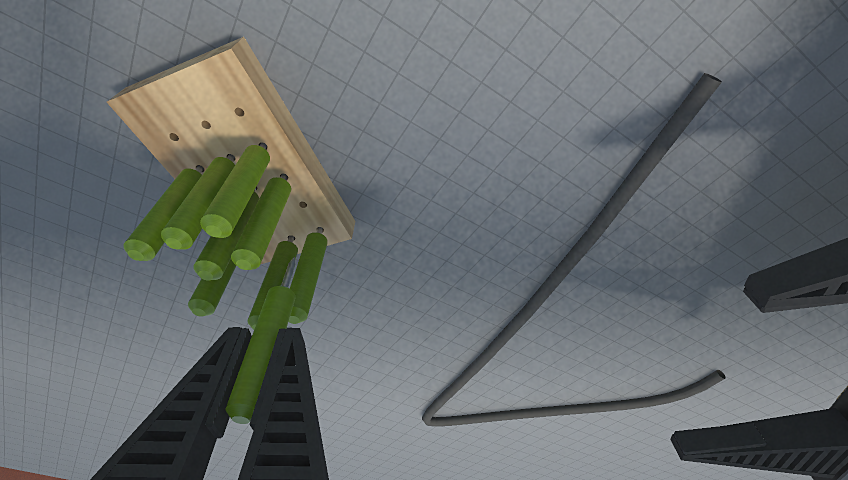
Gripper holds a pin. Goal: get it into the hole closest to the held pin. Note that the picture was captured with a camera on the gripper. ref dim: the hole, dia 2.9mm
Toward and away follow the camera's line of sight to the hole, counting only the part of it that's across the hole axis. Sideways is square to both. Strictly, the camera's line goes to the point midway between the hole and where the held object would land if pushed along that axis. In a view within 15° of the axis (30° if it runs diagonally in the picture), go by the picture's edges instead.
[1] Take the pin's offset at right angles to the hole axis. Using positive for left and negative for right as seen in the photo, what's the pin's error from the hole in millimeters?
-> -3 mm

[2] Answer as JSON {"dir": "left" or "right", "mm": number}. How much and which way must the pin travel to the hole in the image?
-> {"dir": "left", "mm": 3}
